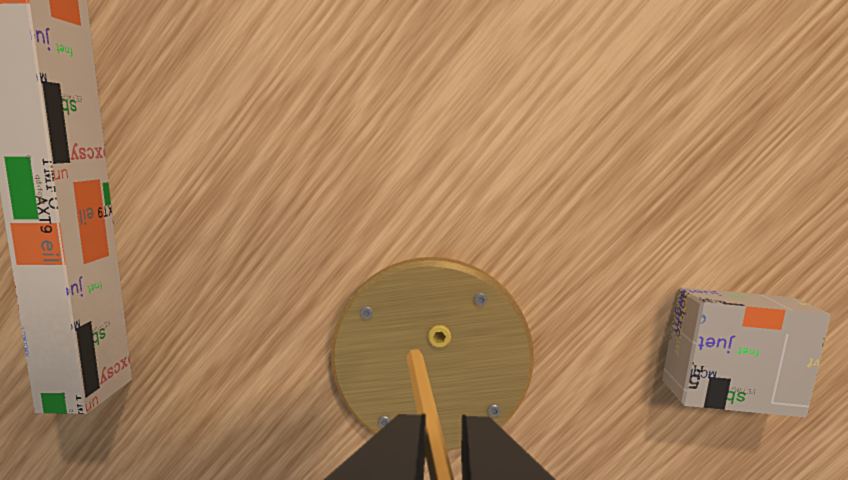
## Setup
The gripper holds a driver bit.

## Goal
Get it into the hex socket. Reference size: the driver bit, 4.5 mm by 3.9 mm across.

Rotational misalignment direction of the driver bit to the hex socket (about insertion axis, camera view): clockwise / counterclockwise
clockwise
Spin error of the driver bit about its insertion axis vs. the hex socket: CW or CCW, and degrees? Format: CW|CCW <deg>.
CW 8.1
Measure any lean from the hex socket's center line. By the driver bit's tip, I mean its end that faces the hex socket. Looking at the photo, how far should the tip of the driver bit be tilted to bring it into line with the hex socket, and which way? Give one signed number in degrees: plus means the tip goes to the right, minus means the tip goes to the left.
10.0°
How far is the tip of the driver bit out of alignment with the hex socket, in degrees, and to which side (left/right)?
10.0 degrees, left
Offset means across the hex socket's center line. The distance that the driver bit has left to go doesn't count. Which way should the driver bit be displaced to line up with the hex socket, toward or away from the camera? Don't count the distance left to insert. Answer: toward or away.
away
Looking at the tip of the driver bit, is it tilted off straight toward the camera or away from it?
Toward
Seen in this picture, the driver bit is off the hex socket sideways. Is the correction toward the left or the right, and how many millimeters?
Toward the right, 7.2 mm
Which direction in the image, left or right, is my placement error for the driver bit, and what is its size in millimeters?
Left, 7.2 mm
